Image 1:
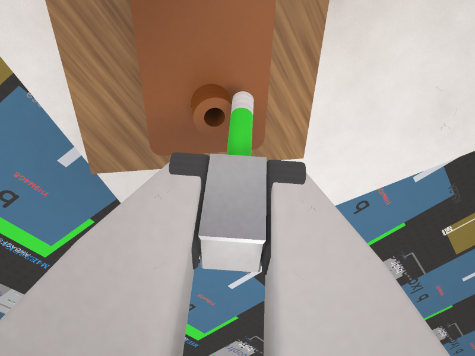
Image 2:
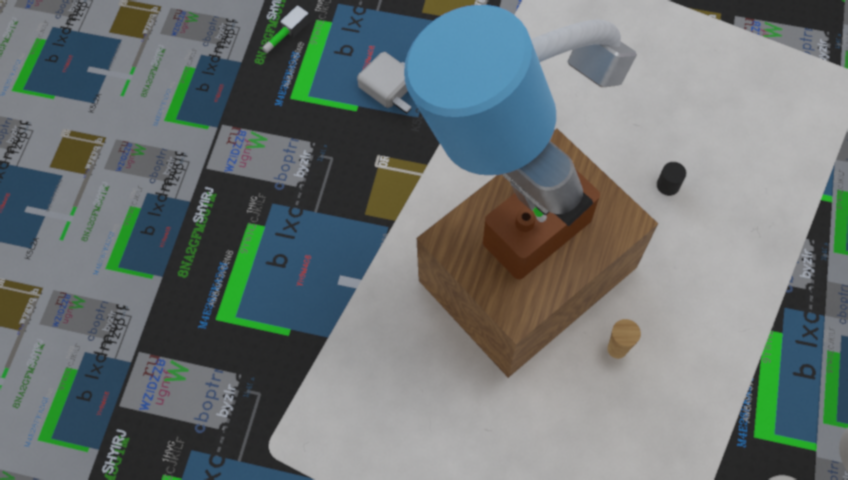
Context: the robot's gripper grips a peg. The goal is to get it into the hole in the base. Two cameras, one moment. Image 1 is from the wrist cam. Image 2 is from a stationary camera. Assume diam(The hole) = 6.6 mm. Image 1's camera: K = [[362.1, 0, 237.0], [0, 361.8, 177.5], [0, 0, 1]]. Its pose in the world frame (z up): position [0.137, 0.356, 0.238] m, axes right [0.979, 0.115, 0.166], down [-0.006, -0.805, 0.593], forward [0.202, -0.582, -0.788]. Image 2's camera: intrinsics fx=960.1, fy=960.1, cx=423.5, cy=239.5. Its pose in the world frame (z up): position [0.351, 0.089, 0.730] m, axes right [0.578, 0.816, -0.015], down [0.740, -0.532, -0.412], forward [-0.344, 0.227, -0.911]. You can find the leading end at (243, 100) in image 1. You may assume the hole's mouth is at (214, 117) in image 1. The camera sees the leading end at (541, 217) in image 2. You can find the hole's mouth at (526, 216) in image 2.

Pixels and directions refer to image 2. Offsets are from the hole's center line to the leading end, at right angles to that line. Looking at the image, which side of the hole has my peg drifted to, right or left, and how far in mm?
Right, 10.7 mm
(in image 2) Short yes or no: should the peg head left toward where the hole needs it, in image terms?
Yes
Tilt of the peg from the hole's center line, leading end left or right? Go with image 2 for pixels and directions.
right
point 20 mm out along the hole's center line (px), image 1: (223, 151)
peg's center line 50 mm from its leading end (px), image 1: (231, 245)
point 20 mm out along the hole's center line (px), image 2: (528, 203)
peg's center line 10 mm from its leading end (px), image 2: (538, 211)
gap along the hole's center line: 2.6 mm
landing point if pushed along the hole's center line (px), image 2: (541, 219)
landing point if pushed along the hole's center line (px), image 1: (241, 96)
